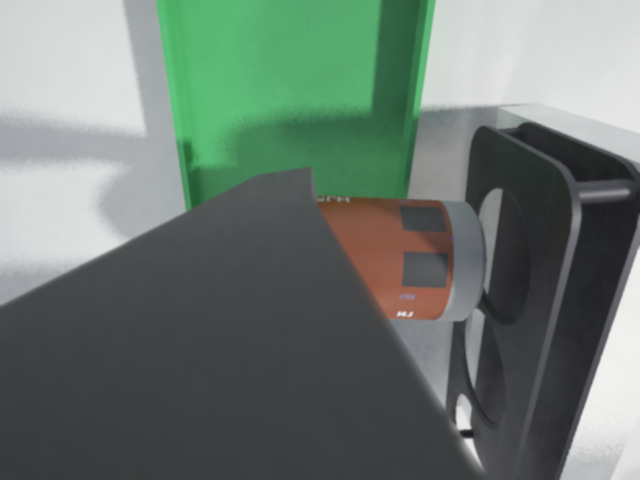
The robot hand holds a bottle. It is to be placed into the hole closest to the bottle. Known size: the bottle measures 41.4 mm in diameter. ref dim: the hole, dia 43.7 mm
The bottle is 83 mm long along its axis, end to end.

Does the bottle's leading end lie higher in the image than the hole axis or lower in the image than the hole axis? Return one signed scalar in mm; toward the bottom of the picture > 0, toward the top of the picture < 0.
1.8
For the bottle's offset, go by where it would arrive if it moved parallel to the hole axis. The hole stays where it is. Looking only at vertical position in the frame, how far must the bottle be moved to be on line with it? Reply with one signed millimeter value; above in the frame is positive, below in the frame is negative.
+1.8 mm
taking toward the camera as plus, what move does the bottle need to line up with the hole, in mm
+4.0 mm
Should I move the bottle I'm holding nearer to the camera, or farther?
I should move it nearer.
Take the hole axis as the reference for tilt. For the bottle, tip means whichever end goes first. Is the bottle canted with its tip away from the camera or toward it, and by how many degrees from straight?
Tip away from the camera, 3°
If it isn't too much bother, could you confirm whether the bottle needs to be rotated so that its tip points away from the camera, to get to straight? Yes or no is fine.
No
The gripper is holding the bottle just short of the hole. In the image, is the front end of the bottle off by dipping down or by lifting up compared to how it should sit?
down
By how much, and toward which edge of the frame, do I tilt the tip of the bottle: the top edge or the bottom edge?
6° toward the top edge
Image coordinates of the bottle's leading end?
(463, 260)
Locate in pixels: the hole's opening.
(495, 253)
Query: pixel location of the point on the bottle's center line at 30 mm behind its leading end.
(377, 257)
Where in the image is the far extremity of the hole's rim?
(472, 255)
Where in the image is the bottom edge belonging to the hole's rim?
(501, 318)
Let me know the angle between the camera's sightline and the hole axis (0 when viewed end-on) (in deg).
68°
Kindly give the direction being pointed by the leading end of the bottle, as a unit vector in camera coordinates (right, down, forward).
[1.00, 0.04, 0.01]
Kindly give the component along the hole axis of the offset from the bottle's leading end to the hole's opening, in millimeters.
9.6 mm
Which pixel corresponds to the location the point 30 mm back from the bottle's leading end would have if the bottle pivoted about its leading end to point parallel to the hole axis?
(377, 266)
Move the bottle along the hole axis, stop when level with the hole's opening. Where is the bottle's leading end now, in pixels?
(491, 258)
